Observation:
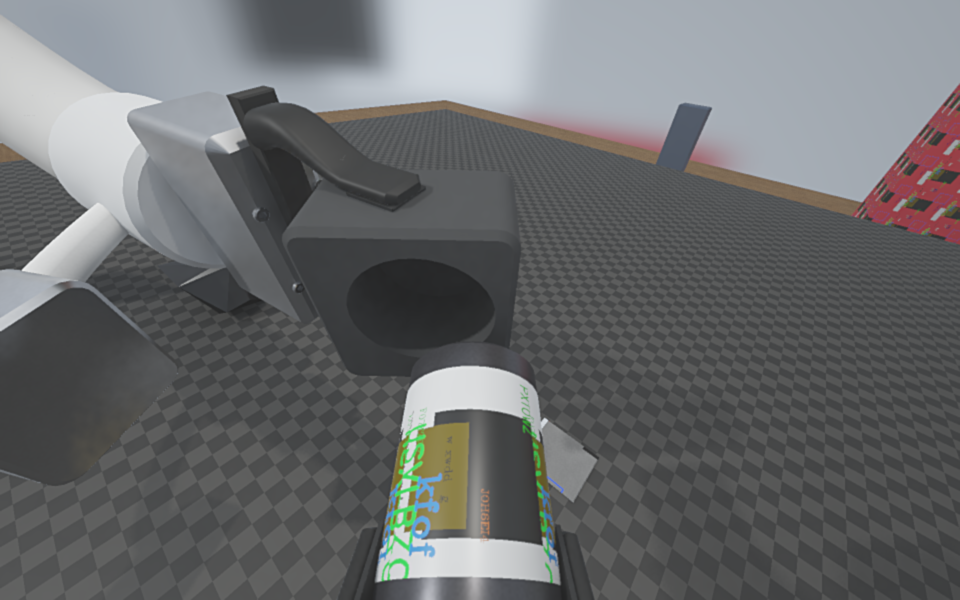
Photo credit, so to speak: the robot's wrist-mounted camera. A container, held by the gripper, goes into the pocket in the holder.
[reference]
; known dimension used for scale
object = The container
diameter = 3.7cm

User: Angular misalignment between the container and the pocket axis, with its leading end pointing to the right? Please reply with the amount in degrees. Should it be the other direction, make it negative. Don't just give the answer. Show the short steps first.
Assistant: Leading end at (473, 374)
30 mm back along its center line: (470, 481)
If it were straight, that would be at (469, 481)
The difference has a component of 1.1 px to the right
At about 4.09 px/mm, that's 1.1 / 4.09 = 0.3 mm
Its back end leans asin(0.3 / 30) = 1° that way, so its leading end points to the left
So: -1
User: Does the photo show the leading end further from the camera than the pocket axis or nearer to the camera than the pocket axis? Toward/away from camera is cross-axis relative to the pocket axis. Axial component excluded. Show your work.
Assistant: Leading end at (473, 374), pocket at (422, 316)
Gap along the axis ≈ 11.3 mm
Pushed straight in, it lands at (474, 344)
Its miss has a component of 23.0 px further from the camera
Scale that way ≈ 2.0 px/mm
Offset = 23.0 / 2.0 = 11.5 mm
So: Further
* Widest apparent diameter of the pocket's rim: 150 px
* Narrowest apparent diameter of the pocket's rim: 97 px
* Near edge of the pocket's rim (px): (422, 259)
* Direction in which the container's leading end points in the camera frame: [0.01, -0.72, 0.70]
